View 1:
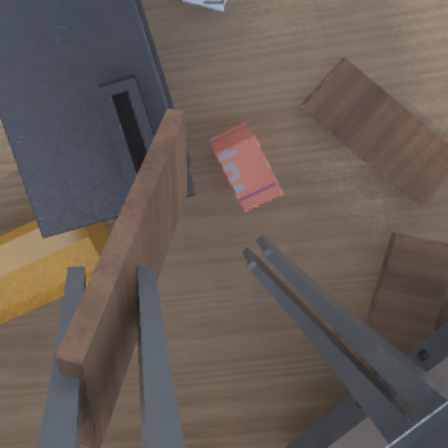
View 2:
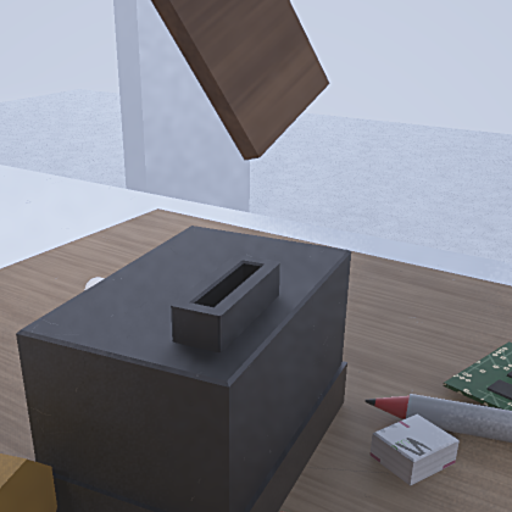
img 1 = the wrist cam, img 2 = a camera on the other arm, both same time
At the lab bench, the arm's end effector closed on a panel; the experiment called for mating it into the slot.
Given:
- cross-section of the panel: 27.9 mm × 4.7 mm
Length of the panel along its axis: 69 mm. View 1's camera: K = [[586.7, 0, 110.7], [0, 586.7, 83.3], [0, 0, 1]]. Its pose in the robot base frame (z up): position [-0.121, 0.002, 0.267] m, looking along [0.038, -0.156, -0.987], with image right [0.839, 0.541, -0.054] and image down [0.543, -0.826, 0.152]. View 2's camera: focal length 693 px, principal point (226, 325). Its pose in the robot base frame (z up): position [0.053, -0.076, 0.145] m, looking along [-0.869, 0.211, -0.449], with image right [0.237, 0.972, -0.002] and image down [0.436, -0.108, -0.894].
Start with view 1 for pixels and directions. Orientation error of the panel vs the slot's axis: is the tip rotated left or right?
right
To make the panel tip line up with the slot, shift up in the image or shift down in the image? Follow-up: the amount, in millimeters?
down, 5.1 mm
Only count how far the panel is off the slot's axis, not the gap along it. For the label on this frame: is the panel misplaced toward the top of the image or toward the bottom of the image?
Top
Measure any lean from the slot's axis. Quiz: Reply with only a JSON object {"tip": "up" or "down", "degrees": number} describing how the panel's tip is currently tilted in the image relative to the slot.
{"tip": "up", "degrees": 25}
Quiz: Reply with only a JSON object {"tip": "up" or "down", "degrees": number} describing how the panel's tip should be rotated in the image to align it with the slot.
{"tip": "down", "degrees": 25}
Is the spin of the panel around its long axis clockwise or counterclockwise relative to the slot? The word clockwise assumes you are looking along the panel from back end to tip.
clockwise
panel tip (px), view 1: (178, 152)
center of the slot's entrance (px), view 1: (132, 135)
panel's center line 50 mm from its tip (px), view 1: (114, 315)
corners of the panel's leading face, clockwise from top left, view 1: (167, 108), (185, 110), (187, 192), (171, 189)
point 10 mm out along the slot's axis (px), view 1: (131, 142)
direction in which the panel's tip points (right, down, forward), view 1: [0.34, -0.54, 0.77]
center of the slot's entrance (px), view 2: (229, 282)
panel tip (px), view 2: (288, 121)
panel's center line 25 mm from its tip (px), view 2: (230, 11)
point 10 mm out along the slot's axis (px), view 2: (229, 243)
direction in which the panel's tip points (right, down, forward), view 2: [0.50, 0.72, 0.48]
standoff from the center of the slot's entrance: 39.2 mm
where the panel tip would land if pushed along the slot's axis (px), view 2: (282, 290)
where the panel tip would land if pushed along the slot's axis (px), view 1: (171, 120)
